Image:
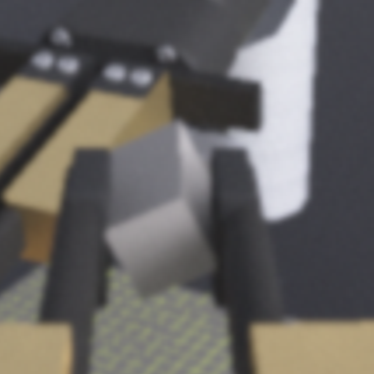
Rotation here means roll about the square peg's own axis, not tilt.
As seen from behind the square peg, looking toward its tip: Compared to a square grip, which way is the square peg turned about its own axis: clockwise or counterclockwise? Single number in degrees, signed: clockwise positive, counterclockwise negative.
-26

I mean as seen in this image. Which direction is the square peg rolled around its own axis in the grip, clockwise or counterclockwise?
Counterclockwise

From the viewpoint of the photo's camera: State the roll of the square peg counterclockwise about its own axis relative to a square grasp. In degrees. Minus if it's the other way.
26

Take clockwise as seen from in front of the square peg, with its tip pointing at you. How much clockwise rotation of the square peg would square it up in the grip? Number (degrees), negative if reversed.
-26
